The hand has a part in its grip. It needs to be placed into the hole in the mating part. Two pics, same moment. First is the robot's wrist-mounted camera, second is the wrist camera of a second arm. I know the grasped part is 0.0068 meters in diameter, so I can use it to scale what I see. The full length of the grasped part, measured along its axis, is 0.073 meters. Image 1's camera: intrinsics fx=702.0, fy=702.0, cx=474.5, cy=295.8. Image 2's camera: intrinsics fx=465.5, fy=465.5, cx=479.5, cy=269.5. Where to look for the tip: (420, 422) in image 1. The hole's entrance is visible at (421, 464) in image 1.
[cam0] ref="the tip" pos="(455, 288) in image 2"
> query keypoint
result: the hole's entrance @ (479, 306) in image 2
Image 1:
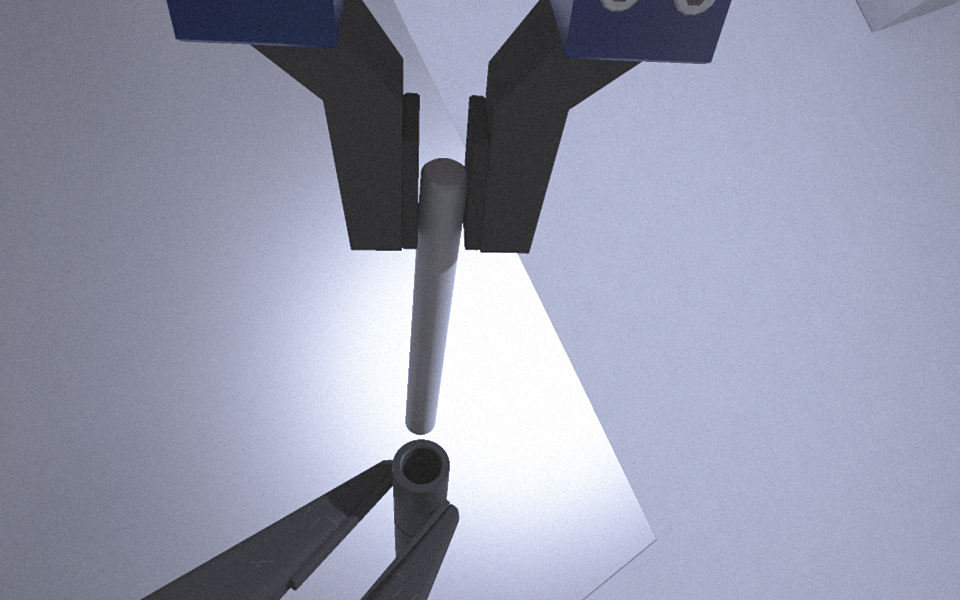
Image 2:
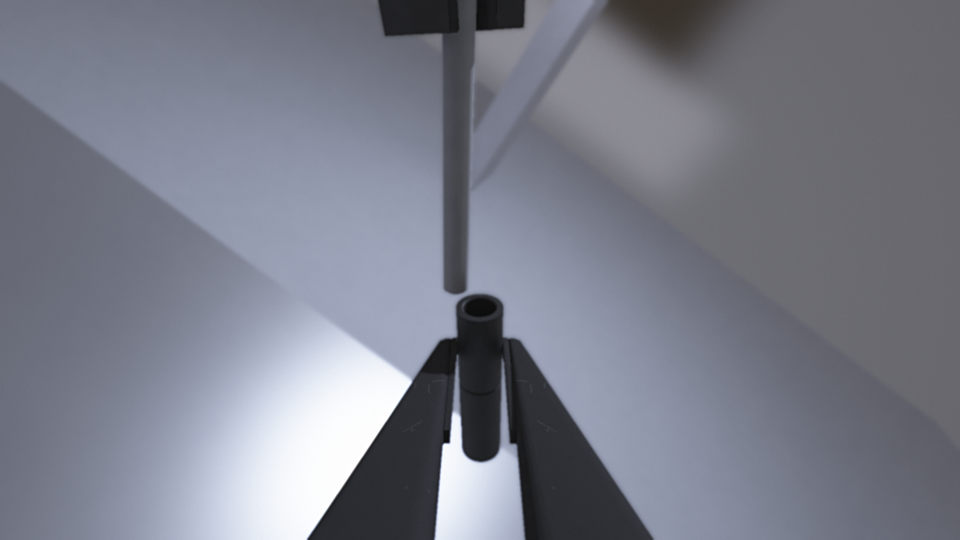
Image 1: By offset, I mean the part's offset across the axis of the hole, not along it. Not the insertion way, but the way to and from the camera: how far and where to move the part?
9.9 mm closer to the camera
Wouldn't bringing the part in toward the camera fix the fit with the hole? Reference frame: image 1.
Yes
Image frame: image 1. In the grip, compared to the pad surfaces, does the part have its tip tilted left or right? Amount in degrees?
Left, 2°
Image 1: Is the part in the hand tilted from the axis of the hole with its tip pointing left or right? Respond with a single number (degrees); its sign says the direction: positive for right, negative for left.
-2
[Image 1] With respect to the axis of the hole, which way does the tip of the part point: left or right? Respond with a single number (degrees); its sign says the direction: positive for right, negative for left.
-2
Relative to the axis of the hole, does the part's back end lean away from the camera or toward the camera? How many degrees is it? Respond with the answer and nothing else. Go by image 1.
Toward, 1°
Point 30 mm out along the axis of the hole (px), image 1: (423, 387)
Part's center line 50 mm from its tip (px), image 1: (434, 276)
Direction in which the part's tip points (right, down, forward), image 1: [-0.11, 0.62, 0.78]
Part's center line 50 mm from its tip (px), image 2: (458, 90)
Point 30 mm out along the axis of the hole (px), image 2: (478, 194)
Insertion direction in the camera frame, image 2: [0.01, 0.86, 0.51]
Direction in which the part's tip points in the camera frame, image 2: [-0.04, 0.86, 0.51]
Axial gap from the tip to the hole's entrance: 0.5 mm
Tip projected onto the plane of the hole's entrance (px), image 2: (455, 290)
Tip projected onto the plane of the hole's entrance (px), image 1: (420, 423)
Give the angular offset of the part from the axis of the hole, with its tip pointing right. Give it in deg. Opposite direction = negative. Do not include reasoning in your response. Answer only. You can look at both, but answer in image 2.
-2
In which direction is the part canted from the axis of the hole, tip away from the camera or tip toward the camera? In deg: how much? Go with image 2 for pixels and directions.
0°
